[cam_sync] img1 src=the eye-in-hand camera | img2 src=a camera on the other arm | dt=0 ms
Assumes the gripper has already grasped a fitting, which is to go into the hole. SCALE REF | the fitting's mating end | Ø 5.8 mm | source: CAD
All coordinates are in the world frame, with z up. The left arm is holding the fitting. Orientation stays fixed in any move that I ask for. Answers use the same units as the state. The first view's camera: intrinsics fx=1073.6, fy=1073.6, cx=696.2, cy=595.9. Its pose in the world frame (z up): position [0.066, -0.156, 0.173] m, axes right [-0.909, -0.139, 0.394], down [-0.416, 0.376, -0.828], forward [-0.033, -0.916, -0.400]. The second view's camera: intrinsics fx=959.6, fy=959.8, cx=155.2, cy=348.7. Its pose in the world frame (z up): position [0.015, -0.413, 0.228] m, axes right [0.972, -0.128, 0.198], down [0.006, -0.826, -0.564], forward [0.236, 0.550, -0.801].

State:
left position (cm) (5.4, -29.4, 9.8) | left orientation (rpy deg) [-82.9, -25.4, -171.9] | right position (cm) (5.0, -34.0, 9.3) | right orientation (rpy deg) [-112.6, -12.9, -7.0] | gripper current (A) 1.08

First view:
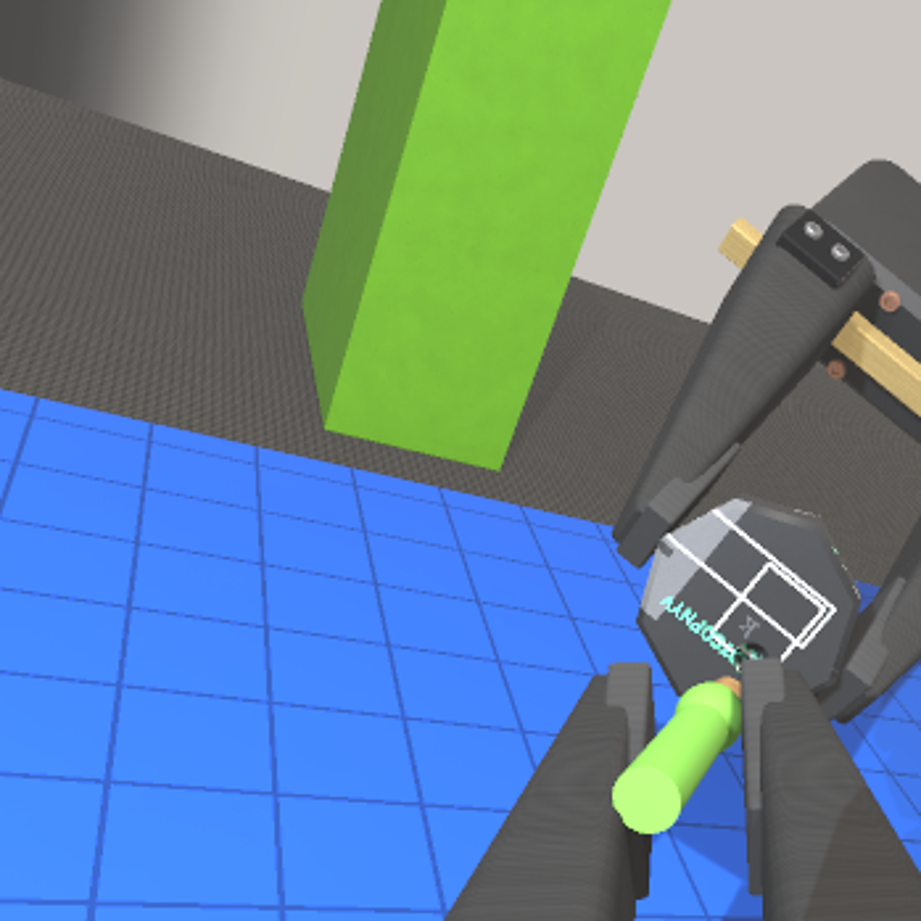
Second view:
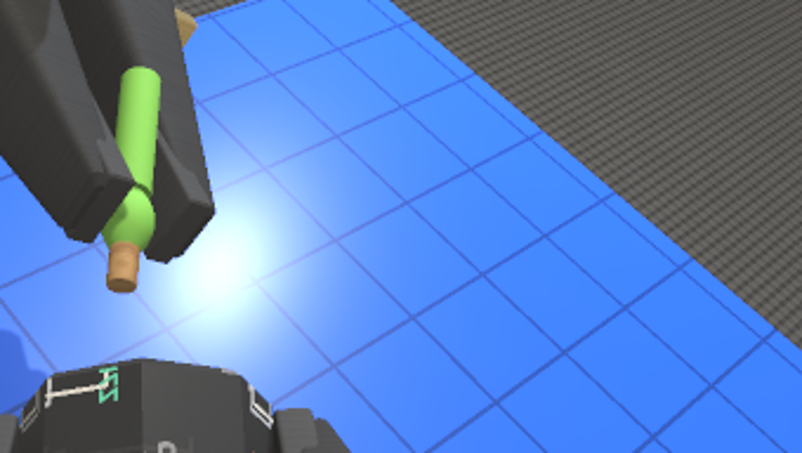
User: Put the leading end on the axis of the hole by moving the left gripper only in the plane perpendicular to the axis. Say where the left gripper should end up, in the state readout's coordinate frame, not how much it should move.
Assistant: (5.2, -29.4, 9.9)
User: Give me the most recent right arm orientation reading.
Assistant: [-112.6, -12.9, -7.0]
